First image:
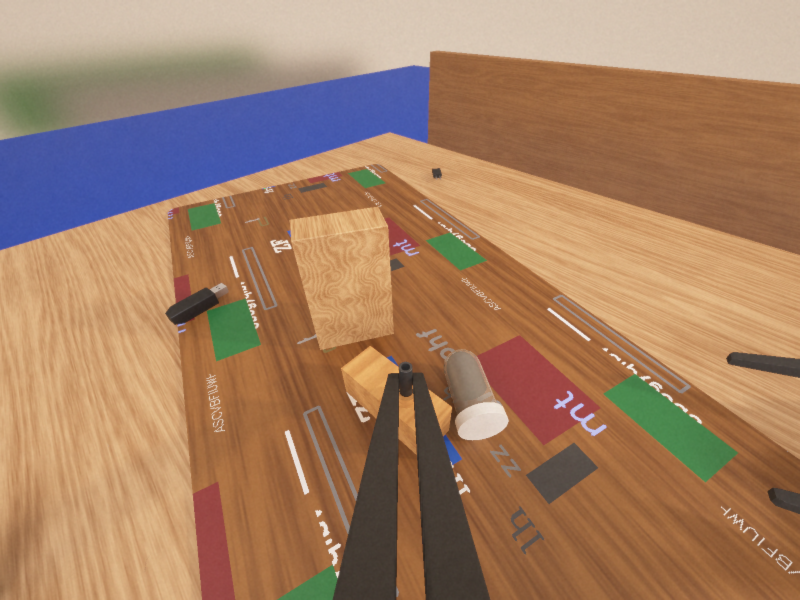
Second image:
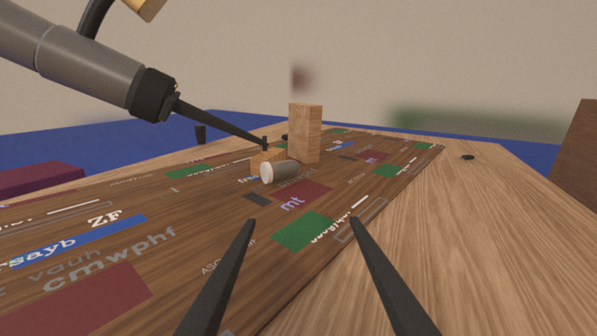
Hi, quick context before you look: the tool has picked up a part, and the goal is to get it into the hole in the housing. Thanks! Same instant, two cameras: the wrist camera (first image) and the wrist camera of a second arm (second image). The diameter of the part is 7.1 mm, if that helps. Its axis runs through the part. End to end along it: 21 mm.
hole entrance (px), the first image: (406, 390)
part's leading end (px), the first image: (406, 390)
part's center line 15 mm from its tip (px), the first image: (405, 373)
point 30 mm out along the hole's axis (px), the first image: (405, 355)
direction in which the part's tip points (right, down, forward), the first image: [0.03, 0.75, 0.66]
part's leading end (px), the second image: (264, 150)
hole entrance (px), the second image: (264, 150)
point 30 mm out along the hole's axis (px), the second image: (264, 129)
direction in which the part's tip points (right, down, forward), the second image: [-0.04, 0.94, 0.34]
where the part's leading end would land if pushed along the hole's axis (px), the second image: (264, 150)
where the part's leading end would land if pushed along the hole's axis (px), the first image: (406, 391)
